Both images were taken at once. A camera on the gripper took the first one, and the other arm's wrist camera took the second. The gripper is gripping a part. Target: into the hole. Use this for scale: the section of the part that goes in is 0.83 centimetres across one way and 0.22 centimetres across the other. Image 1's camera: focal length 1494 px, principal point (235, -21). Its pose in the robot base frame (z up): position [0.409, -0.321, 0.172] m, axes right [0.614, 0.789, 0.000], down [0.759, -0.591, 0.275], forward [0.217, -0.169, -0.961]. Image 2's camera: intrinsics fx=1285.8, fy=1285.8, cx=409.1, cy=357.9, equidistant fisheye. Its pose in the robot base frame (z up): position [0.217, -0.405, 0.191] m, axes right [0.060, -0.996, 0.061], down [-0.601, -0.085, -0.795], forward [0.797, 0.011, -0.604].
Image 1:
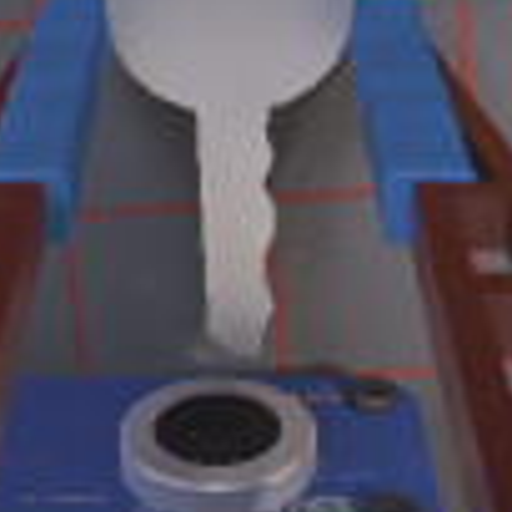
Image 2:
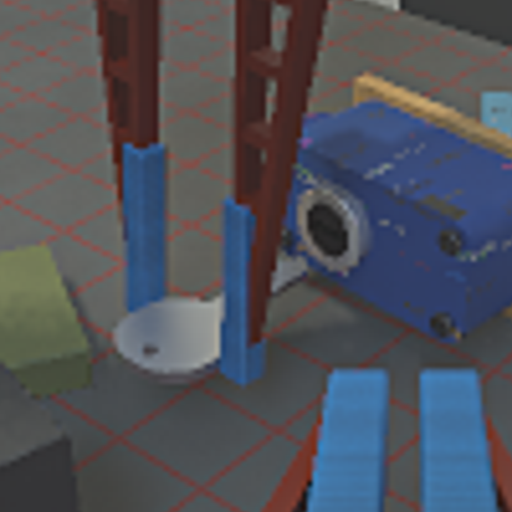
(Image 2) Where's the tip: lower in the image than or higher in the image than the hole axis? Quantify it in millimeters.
lower, 4 mm
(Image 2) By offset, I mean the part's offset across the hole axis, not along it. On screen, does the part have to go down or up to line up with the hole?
Up
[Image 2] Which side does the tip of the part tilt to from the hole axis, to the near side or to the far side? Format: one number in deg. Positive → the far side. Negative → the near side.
1
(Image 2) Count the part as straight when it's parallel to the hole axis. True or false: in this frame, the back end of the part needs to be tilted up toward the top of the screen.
True
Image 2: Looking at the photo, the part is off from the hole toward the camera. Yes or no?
No
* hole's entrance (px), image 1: (217, 428)
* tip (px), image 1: (246, 350)
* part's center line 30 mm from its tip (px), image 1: (234, 101)
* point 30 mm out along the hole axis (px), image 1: (216, 173)
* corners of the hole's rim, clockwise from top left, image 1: (178, 421), (256, 421), (257, 434), (177, 434)
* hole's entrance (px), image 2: (327, 230)
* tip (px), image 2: (303, 261)
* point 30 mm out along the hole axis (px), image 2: (235, 278)
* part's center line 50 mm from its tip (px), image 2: (152, 354)
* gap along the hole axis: 5 mm
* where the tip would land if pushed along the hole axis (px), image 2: (317, 254)
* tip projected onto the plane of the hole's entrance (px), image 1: (246, 386)
